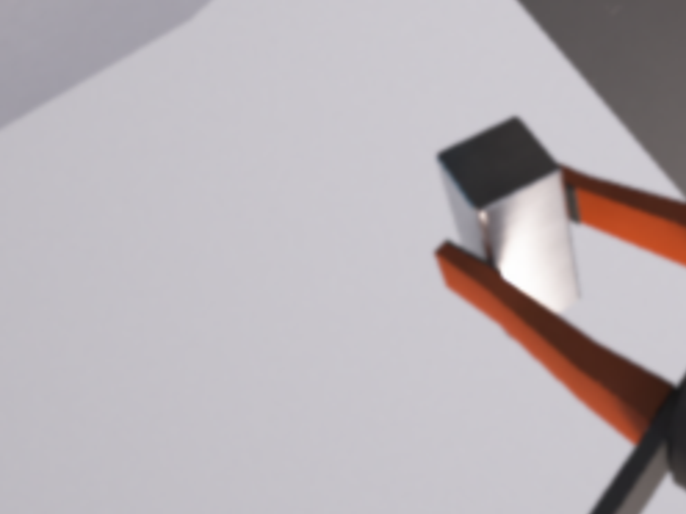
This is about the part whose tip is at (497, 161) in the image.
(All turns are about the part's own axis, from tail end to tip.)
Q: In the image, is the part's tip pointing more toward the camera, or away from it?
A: toward
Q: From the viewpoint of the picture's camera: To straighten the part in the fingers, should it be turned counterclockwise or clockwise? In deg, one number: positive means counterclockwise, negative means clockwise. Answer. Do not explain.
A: +22
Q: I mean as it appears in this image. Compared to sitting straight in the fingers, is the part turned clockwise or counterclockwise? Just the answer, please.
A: clockwise
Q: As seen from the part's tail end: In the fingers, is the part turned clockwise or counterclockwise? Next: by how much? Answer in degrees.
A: counterclockwise, 22°
